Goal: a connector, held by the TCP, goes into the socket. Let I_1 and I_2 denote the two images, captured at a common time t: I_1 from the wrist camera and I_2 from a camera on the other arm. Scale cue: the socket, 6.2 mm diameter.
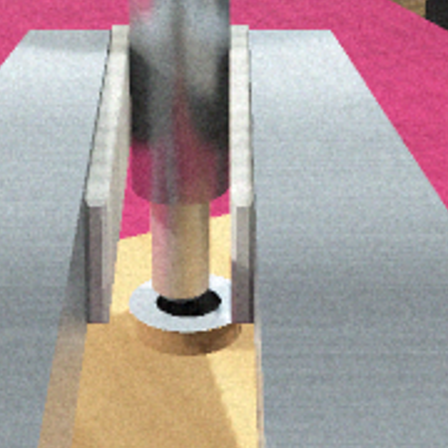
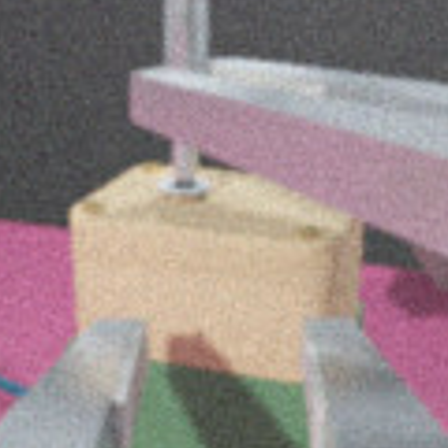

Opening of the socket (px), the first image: [188, 301]
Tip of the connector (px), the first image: [181, 291]
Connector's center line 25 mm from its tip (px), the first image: [179, 40]
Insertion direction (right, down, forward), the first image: [0.01, 0.97, 0.24]
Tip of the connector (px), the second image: [185, 180]
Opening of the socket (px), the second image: [184, 185]
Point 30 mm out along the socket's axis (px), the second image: [184, 51]
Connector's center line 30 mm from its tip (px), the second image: [186, 45]
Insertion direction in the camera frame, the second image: [-0.01, 0.94, 0.33]
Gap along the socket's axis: 1 mm
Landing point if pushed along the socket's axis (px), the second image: [185, 186]
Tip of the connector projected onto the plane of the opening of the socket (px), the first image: [181, 306]

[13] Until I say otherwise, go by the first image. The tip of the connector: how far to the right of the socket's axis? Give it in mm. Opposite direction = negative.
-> -1

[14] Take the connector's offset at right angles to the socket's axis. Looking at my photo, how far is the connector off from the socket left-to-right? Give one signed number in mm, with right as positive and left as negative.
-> -1 mm

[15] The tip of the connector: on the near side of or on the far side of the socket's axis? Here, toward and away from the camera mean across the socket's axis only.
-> Near side

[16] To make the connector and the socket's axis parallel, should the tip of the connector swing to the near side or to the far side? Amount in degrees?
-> Near side, 1°
